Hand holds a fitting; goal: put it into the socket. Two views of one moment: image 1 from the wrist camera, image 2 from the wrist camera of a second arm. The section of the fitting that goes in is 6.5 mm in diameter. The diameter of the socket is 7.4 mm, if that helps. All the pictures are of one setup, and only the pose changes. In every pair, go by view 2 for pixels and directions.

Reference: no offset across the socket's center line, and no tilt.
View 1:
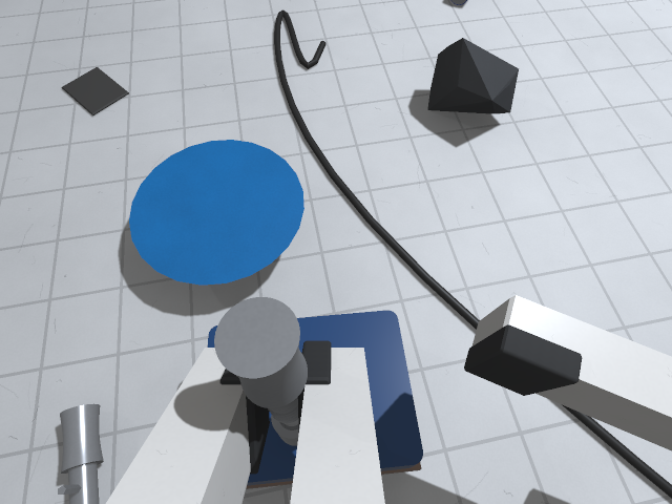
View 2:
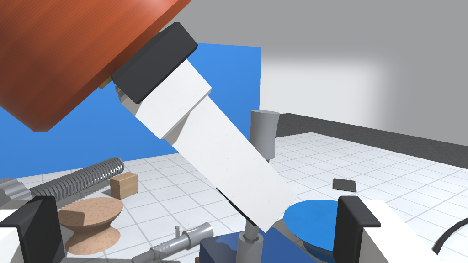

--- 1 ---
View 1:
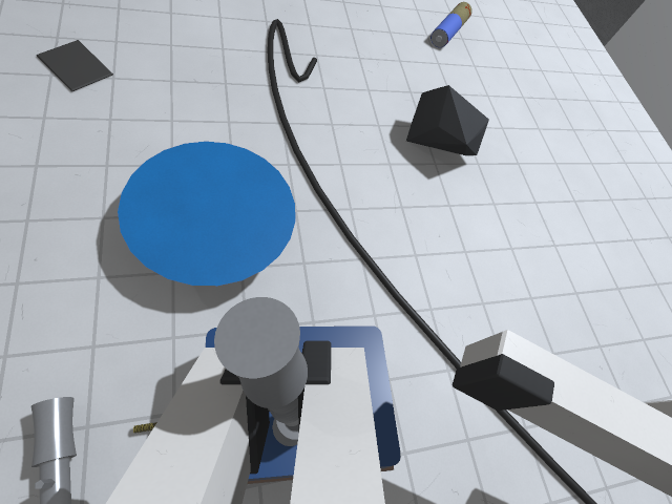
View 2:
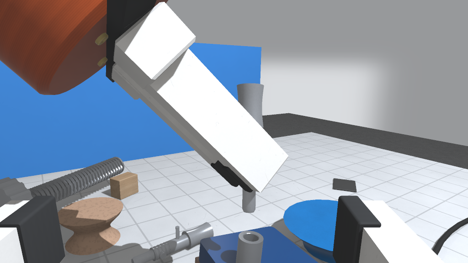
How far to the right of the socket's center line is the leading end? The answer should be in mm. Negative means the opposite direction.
-2.4
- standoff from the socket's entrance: 12.2 mm

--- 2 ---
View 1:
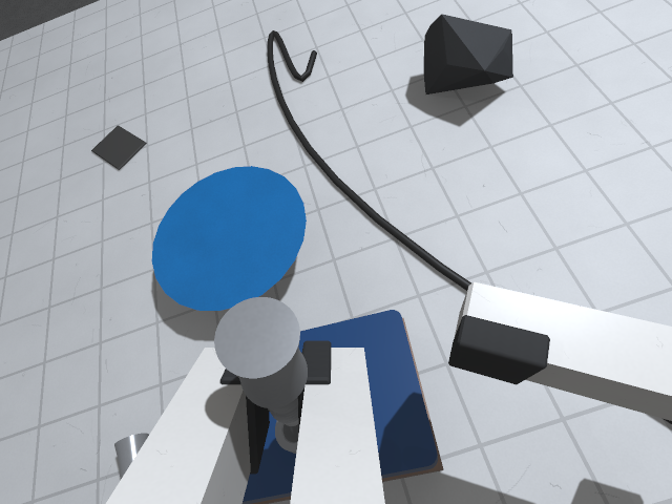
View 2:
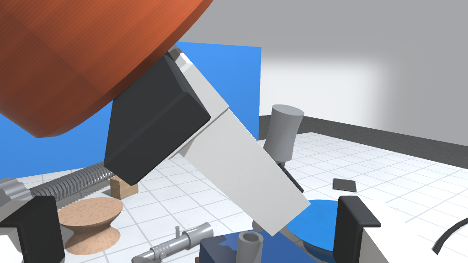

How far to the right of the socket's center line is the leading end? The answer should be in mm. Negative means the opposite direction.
2.8
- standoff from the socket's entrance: 4.6 mm
